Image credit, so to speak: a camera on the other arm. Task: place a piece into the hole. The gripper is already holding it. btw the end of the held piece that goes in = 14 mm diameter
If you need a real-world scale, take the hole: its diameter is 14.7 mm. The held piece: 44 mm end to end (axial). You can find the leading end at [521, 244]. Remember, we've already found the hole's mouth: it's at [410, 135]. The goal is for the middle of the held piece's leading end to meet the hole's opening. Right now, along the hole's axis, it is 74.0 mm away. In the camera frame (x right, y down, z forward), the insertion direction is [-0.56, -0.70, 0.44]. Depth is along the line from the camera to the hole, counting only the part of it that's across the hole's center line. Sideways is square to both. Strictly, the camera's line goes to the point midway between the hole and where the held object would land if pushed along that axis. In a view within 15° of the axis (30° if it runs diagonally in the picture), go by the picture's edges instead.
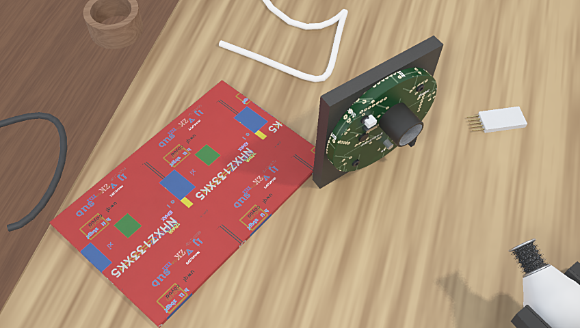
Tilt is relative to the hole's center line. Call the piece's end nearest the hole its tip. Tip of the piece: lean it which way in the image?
Left
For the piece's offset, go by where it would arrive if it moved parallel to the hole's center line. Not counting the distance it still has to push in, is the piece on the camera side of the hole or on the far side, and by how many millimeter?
On the far side, 7.5 mm.
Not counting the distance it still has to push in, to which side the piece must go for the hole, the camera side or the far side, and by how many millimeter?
To the camera side, 7.5 mm.
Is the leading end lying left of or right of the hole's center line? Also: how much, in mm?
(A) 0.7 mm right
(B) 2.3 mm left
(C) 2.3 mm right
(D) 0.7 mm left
C
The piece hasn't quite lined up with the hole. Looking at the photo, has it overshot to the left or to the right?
It has overshot to the right.
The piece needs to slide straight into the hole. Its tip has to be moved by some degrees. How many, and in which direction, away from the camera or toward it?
5 degrees, away from the camera.
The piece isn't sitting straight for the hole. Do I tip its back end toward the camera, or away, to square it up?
Toward
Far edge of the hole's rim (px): [414, 138]
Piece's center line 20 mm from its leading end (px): [543, 283]
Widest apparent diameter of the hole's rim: 29 px
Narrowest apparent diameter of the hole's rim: 10 px
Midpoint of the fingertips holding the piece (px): [544, 290]
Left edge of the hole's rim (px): [400, 144]
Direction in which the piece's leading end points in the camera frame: [-0.40, -0.87, 0.30]
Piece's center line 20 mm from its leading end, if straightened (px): [553, 277]
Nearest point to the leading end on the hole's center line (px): [516, 245]
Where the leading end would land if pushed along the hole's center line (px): [417, 135]
